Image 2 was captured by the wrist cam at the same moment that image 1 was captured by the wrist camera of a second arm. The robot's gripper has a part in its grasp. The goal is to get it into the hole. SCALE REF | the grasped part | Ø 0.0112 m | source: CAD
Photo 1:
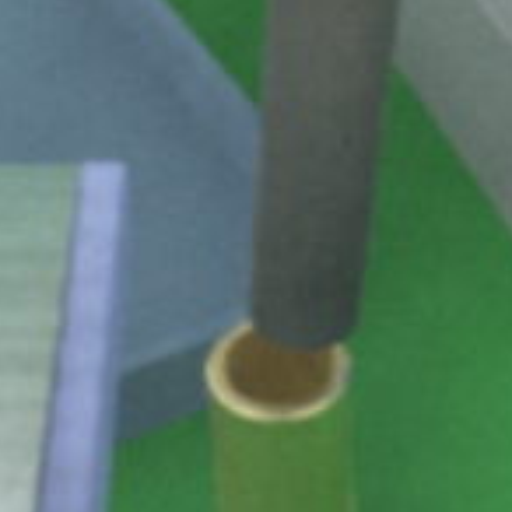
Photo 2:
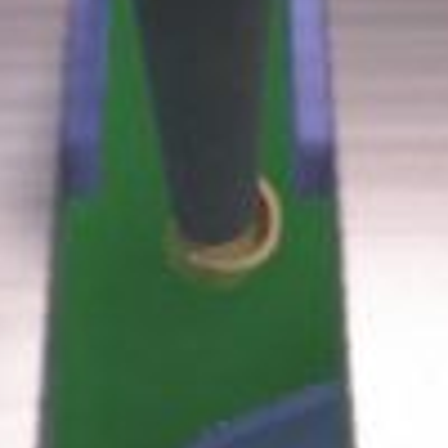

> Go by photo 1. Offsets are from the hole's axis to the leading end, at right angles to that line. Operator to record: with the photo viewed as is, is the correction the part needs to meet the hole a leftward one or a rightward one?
Leftward
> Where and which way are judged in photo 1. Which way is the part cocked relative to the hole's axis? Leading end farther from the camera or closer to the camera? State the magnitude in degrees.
farther, 3 deg
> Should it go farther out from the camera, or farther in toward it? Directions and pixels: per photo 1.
Farther out from the camera, 0.8 mm.
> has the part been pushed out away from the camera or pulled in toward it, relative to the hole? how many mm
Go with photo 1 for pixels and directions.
pulled in toward the camera, 0.8 mm
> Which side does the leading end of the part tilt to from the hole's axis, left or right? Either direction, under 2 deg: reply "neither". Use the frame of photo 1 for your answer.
left
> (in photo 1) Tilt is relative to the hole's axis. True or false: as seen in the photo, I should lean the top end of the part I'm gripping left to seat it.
True
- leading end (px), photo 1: (303, 308)
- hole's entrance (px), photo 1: (278, 364)
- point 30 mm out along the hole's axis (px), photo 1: (267, 139)
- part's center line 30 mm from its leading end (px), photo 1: (326, 83)
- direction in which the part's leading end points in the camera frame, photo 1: [-0.09, 0.66, 0.75]
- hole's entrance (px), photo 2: (228, 218)
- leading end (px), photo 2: (214, 202)
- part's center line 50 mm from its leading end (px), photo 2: (208, 107)
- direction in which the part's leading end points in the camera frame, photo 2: [0.02, 0.33, 0.94]
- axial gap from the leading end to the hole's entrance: 8.6 mm
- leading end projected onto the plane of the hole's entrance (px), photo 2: (209, 210)
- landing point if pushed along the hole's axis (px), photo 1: (306, 368)
